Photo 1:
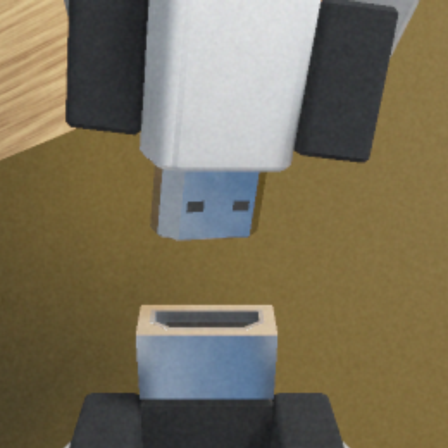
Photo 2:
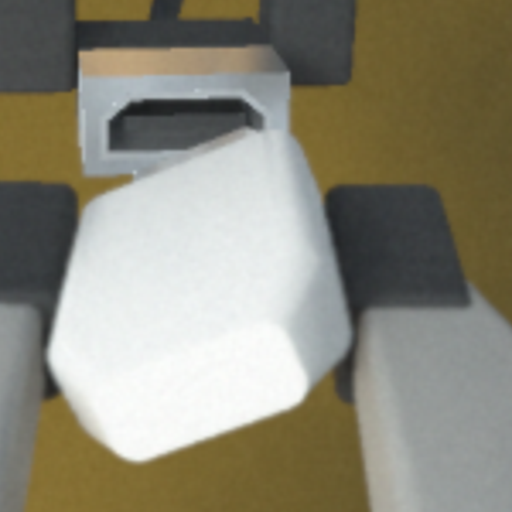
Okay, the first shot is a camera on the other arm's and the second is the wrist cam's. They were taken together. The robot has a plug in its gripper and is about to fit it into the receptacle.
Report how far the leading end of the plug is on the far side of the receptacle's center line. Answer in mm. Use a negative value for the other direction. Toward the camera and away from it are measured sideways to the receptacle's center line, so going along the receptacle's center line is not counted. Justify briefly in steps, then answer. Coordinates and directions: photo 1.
Photo 1: tip at (207, 233), receptacle at (206, 319)
Photo 2: tip at (200, 172), receptacle at (186, 124)
Let g be the gap along the axis, d the offset away from photo 1's camera, and s the offset to the right in photo 1
s ≈ 0.1 mm
In photo 1 it looks 11.0 mm out along the axis: 0.89 g + 0.45 d = 11.0
In photo 2 it looks 4.1 mm out along the axis: 0.3 g + 0.9 d - 0.32 s = 4.1
Solving: g = 12.1 mm, d = 0.6 mm
Final answer: 0.6
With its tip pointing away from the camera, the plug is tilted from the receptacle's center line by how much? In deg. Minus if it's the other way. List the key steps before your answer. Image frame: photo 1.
Tip at (207, 233)
20 mm back along its center line: (228, 61)
If it were straight, that would be at (207, 60)
The difference has a component of 0.1 px away from the camera
At about 1.36 px/mm, that's 0.1 / 1.36 = 0.1 mm
Its tail end leans asin(0.1 / 20) = 0° that way
Final answer: 0
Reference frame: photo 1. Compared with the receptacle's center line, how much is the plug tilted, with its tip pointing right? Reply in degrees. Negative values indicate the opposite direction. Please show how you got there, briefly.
Tip at (207, 233)
20 mm back along its center line: (228, 61)
If it were straight, that would be at (207, 60)
The difference has a component of 20.8 px right
At about 8.9 px/mm, that's 20.8 / 8.9 = 2.3 mm
Its tail end leans asin(2.3 / 20) = 7° that way, so its tip points left
Final answer: -7
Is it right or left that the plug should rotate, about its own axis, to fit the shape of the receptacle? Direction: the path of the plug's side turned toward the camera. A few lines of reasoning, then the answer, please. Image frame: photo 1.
Across its tip, its midline runs from (156, 235) to (255, 231)
Matched to the receptacle, that would run from (152, 227) to (261, 239)
So it's rolled about 23° right
Final answer: left
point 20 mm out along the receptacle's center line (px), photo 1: (206, 171)
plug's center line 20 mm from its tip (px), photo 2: (200, 265)
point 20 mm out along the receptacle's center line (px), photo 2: (213, 198)
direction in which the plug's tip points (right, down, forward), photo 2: [0.02, -0.37, 0.93]
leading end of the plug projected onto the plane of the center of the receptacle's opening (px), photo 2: (185, 129)
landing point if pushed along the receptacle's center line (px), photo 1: (207, 317)
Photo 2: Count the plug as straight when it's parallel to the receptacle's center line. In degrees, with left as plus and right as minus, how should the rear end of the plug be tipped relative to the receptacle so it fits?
-6°
